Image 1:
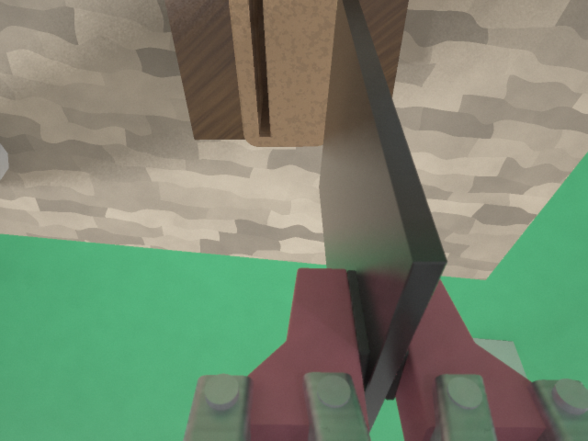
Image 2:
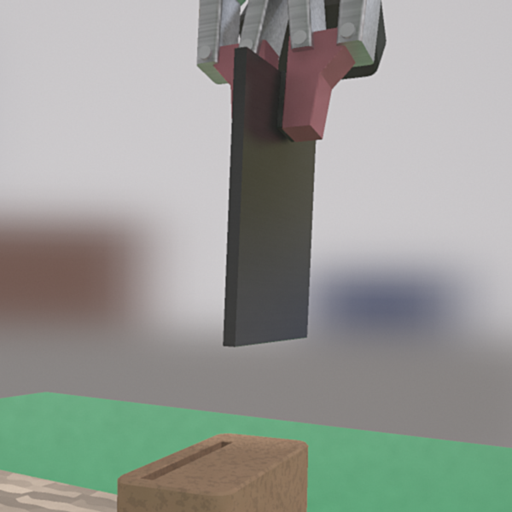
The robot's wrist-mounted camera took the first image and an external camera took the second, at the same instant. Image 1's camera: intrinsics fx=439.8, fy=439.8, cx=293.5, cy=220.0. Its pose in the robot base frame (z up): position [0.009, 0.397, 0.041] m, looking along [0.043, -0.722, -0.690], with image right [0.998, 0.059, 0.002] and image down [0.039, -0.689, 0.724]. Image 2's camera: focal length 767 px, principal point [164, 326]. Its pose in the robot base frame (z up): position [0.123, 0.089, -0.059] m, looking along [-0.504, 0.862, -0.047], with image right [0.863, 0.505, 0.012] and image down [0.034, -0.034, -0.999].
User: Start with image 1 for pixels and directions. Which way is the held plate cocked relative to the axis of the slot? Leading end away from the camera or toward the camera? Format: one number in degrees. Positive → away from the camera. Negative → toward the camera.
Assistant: 0
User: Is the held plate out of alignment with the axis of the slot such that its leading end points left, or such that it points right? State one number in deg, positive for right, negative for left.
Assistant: -1
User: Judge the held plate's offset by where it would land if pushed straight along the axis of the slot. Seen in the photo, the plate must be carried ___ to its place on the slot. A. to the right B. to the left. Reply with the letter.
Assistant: B
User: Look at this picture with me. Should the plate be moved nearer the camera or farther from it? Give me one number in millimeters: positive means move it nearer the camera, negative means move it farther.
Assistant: -7.5 mm
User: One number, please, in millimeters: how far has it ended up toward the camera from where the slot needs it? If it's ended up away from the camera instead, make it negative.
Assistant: +7.5 mm
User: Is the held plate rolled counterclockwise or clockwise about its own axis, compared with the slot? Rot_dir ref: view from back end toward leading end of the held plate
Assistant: clockwise
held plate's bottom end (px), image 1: [333, 104]
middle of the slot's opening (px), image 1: [259, 64]
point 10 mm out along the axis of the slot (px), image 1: [258, 77]
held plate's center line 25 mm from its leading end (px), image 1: [341, 156]
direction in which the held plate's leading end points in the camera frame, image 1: [-0.02, -0.72, 0.69]
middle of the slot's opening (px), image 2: [190, 457]
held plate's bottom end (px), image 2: [269, 341]
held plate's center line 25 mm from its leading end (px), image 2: [272, 266]
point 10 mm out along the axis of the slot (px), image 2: [191, 428]
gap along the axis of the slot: 40.2 mm
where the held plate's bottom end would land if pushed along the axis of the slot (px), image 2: [267, 461]
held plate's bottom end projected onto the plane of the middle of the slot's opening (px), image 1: [326, 45]
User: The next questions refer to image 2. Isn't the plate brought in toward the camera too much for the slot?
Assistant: Yes
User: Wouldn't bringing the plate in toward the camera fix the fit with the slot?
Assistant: No
